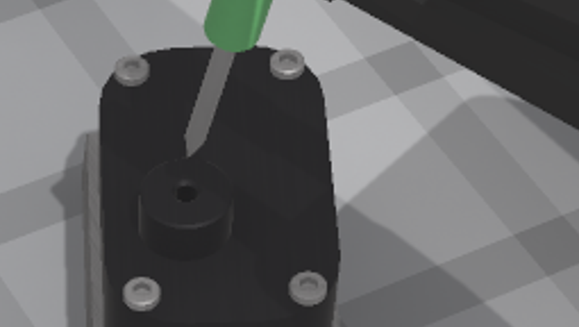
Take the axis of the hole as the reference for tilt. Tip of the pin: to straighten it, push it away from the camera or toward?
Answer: Toward

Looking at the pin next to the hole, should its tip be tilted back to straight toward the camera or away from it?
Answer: Its tip should be tilted back toward the camera.

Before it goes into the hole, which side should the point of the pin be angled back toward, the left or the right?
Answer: It should be angled back toward the right.
